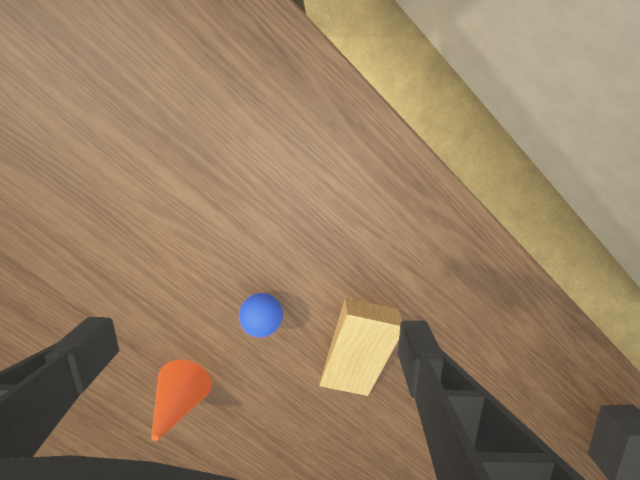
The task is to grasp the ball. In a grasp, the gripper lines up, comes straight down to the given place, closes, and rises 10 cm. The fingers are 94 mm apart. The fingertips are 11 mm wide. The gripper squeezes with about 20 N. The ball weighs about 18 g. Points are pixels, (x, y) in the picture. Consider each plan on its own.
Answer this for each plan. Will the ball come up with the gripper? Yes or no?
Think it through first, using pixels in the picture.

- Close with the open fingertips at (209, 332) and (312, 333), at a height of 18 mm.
Way in: clear.
The fingers overlap it by 13 mm from their tips.
They meet a corner or a slope.
That's too steep for friction to hold.
Answer: No

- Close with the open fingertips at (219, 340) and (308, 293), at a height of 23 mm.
Way in: clear.
The fingers overlap it by 16 mm from their tips.
Width at the pads: 36 mm
Once gripped, the pads press on it about 10° from head-on.
Weight: about 18 g
Center of mass: (261, 314), 2 mm horizontally from the middle of where it's gripped
The pads can hold that.
Answer: Yes

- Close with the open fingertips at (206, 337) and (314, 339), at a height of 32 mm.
Way in: clear.
The fingers overlap it by 4 mm from their tips.
They meet a corner or a slope.
That's too steep for friction to hold.
Answer: No
